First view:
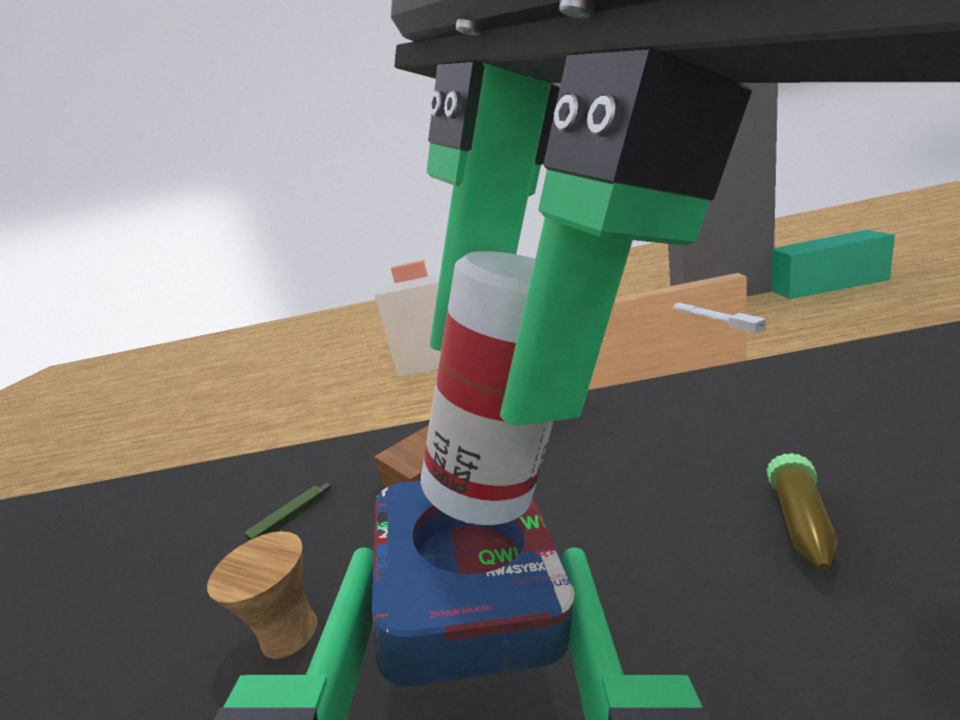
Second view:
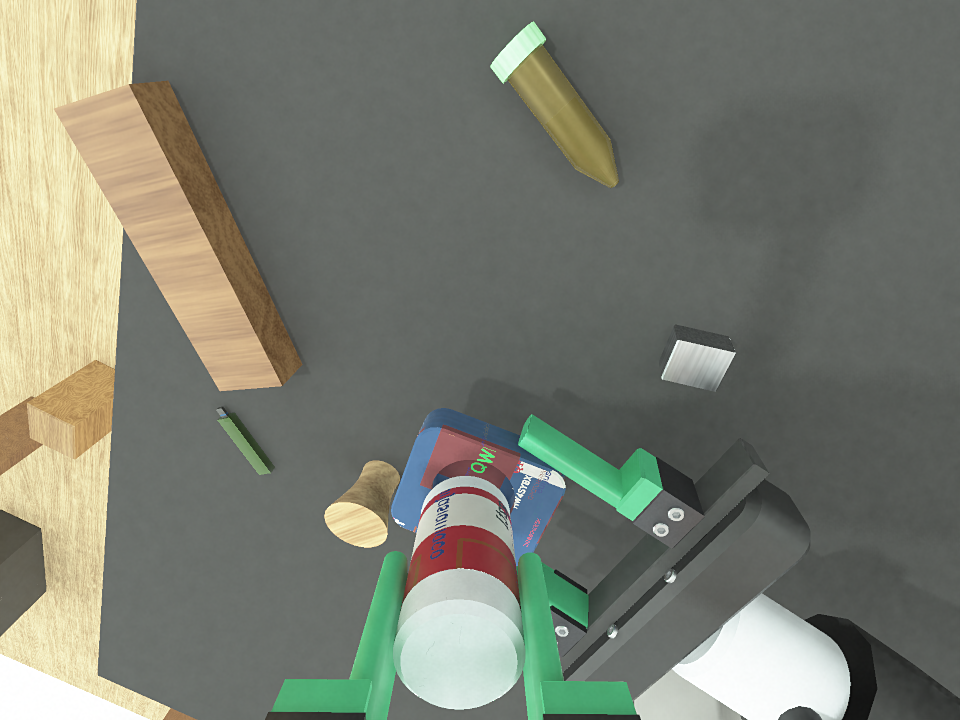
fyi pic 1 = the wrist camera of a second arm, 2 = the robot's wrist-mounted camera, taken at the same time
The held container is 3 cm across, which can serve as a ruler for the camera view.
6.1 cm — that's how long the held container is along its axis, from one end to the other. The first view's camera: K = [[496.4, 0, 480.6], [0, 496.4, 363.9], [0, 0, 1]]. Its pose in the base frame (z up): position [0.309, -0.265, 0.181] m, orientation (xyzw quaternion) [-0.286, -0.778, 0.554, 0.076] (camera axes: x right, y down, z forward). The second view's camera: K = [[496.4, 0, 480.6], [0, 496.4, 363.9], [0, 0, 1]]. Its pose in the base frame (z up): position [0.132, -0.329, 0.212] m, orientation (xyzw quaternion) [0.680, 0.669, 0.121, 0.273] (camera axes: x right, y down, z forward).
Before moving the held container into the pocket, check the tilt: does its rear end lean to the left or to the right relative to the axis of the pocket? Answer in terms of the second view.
right
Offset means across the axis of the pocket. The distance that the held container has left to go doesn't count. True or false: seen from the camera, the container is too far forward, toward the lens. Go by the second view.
True
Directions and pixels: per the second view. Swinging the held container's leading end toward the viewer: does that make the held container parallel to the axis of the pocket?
yes
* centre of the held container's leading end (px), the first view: (475, 490)
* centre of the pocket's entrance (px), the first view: (469, 531)
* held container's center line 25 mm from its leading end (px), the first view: (492, 410)
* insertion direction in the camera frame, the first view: [-0.02, 0.93, 0.36]
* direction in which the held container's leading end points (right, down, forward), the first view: [-0.18, 0.90, 0.40]
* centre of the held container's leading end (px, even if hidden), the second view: (465, 513)
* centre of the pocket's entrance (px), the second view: (472, 496)
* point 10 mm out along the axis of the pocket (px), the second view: (468, 514)
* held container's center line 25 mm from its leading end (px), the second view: (463, 559)
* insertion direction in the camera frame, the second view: [0.11, -0.36, 0.93]
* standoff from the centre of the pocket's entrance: 12.2 mm
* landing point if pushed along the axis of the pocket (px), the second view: (470, 491)
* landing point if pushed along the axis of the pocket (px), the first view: (474, 527)
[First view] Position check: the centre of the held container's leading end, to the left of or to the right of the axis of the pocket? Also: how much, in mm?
right, 1.5 mm
